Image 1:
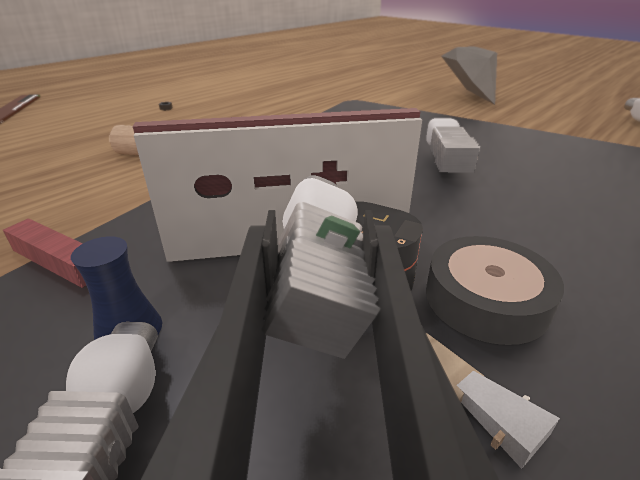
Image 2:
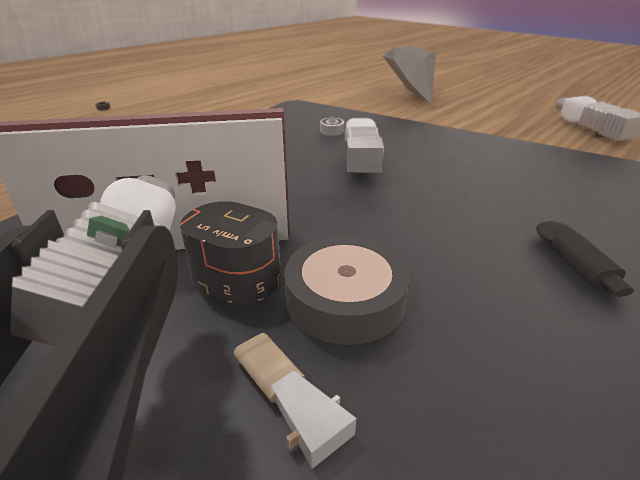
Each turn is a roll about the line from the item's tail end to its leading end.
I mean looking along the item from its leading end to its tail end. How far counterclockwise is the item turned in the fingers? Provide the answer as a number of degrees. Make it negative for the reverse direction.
24

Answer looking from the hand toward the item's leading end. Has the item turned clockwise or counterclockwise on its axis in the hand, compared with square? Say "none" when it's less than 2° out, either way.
clockwise

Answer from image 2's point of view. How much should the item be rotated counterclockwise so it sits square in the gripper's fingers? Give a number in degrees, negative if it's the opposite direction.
24
